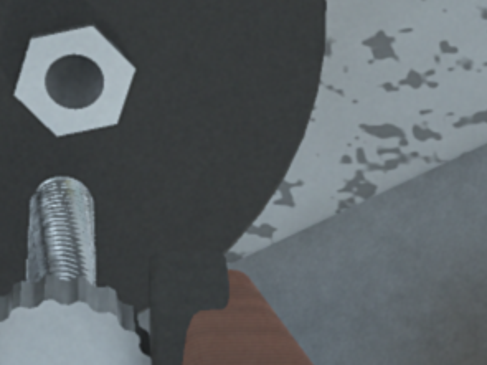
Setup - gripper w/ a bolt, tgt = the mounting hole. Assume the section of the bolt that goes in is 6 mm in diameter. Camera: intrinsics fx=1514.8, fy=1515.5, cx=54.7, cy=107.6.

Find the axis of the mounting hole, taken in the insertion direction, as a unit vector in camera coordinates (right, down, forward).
[0.04, -0.39, 0.92]

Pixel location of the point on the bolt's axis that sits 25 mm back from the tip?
[59, 336]

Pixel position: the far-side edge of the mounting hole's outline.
[72, 109]

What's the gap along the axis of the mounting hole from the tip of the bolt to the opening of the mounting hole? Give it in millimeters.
34.7 mm

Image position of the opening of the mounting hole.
[74, 81]

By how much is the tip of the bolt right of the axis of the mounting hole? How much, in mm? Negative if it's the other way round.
-0.3

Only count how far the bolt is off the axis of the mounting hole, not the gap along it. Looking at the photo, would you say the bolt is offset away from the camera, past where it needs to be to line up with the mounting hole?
No

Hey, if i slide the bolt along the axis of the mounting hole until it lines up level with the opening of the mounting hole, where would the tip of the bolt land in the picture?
[72, 68]

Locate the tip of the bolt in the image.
[62, 203]

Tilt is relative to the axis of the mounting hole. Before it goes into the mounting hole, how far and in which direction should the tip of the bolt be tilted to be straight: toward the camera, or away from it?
1.7° toward the camera

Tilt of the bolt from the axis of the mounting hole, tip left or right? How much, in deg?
left, 1.5°

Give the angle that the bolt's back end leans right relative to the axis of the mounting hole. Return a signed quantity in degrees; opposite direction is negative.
1.5

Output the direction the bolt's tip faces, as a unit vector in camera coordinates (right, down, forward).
[0.01, -0.37, 0.93]

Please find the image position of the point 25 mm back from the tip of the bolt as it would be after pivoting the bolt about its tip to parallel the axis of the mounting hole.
[51, 344]
